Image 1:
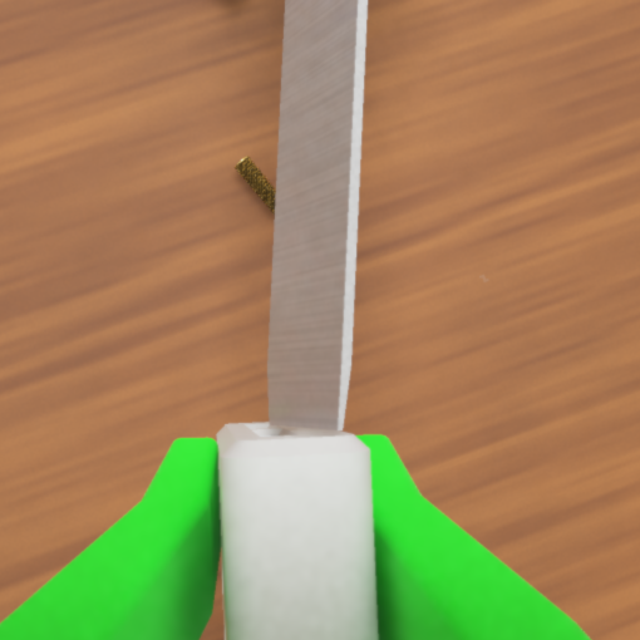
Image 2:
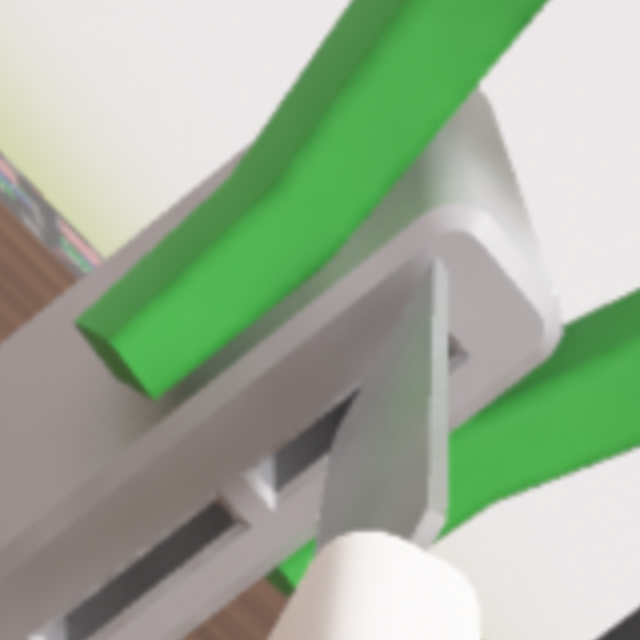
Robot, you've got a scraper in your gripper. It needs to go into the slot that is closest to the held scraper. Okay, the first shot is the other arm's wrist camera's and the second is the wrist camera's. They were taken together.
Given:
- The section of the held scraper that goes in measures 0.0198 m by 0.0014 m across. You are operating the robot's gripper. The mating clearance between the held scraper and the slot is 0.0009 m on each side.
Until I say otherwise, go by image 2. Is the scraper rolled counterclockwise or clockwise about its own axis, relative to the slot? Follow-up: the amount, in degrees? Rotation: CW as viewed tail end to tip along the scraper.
counterclockwise, 23 deg
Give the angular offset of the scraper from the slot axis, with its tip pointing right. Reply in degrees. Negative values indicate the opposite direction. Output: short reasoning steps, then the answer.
Tip at [389, 345]
50 mm back along its center line: [374, 519]
If it were straight, that would be at [420, 559]
The difference has a component of 40.7 px left
At about 13.63 px/mm, that's 40.7 / 13.63 = 3.0 mm
Its tail end leans asin(3.0 / 50) = 3° that way, so its tip points right
So: 3
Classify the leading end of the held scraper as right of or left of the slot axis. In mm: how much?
right, 3.9 mm
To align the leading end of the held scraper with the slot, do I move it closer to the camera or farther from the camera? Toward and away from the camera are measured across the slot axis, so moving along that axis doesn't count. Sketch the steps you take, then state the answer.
Image 2: tip at [389, 345], slot at [354, 415]
Image 1: tip at [303, 427], slot at [273, 432]
Let g be the gap along the axis, d the offset away from image 2's camera, and s the offset to the right in image 2
s ≈ 3.9 mm
In image 2 it looks -6.0 mm out along the axis: 0.34 g + 0.94 d - 0.02 s = -6.0
In image 1 it looks 0.4 mm out along the axis: 1.0 g + 0.02 d - 0.04 s = 0.4
Solving: g = 0.7 mm, d = -6.5 mm
So: farther
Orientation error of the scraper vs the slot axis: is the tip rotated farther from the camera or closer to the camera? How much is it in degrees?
farther, 4 deg
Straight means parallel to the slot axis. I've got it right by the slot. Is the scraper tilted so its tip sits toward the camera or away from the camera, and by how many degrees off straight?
Tip away from the camera, 4°
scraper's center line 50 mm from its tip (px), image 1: [321, 49]
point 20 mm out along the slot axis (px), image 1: [267, 286]
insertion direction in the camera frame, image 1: [0.04, 1.00, -0.02]
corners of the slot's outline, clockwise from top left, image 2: [253, 473], [436, 331], [457, 356], [275, 497]
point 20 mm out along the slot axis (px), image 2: [363, 495]
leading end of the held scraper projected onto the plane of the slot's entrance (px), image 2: [388, 342]
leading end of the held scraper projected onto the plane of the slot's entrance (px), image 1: [303, 432]
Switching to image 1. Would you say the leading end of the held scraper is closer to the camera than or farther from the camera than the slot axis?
closer
